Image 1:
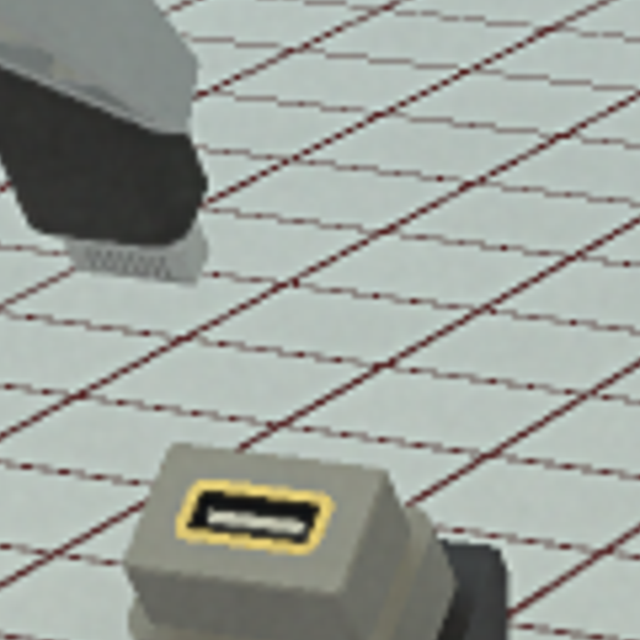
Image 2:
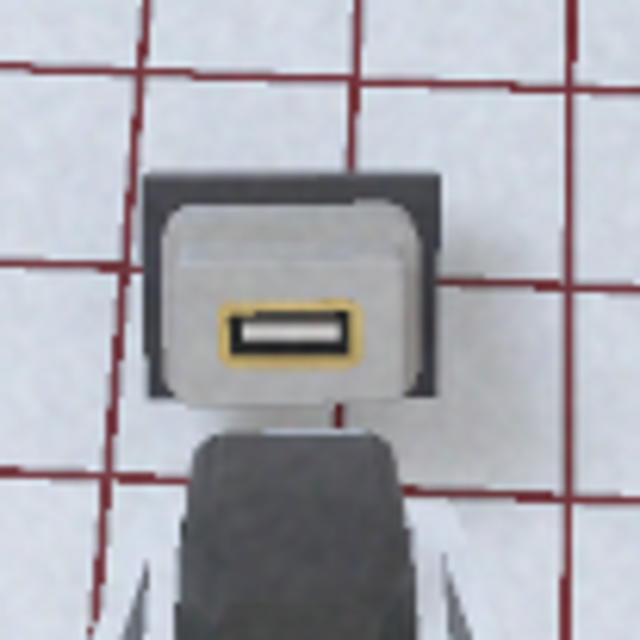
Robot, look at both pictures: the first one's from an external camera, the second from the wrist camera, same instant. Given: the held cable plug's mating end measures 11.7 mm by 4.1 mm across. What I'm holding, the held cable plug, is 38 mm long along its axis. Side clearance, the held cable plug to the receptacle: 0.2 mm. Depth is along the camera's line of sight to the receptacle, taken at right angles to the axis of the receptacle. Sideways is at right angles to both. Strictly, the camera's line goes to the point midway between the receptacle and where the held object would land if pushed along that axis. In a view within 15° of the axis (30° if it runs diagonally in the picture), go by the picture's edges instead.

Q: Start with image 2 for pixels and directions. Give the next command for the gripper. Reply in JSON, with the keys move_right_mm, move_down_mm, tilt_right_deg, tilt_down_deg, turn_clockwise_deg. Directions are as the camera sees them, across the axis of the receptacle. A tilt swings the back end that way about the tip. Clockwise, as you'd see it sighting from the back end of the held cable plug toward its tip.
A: {"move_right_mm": -0.2, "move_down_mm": 0.1, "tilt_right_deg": 0, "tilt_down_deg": 0, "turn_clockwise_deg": 0}
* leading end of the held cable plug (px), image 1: (143, 261)
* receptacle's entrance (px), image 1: (253, 516)
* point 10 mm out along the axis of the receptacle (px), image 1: (225, 451)
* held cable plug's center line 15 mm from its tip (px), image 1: (96, 153)
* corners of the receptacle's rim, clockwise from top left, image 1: (201, 489), (322, 504), (306, 544), (185, 529)
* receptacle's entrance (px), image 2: (290, 334)
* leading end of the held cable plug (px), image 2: (292, 453)
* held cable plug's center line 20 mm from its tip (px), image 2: (295, 541)
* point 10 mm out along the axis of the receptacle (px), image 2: (290, 362)
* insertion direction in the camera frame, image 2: [0.02, -0.33, 0.94]
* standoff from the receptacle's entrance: 37.7 mm
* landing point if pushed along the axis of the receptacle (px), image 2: (292, 333)
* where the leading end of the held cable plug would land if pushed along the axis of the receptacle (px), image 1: (256, 516)
